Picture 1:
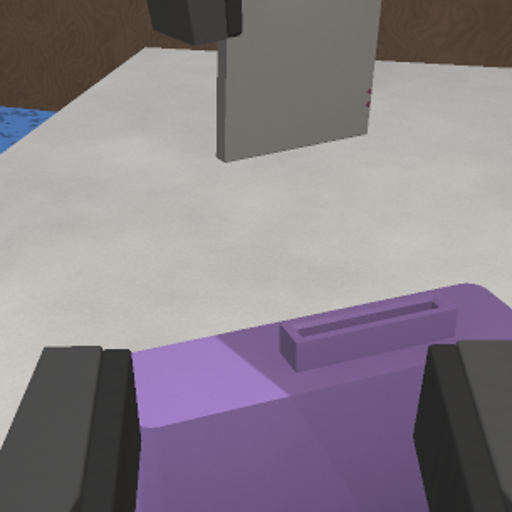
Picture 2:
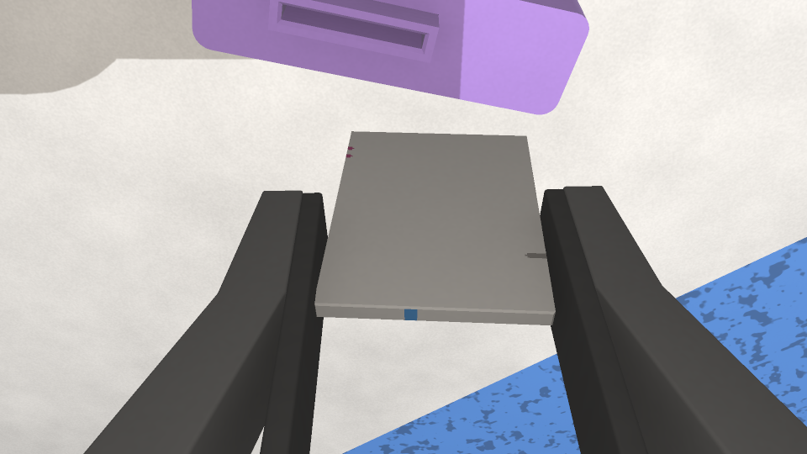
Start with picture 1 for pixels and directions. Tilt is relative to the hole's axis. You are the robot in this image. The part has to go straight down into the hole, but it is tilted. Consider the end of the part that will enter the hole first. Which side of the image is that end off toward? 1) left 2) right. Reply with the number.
1
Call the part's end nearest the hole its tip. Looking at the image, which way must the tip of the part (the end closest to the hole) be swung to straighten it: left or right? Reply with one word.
right
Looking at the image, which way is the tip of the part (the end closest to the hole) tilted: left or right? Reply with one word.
left
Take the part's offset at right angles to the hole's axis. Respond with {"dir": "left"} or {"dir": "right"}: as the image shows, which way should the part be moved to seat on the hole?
{"dir": "right"}
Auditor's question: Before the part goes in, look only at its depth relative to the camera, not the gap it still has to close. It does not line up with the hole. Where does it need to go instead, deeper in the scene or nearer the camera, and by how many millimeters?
Deeper in the scene, 6.9 mm
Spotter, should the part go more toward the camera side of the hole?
No
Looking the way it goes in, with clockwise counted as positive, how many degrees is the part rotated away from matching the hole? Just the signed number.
-12
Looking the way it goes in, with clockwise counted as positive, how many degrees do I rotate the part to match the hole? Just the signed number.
+12
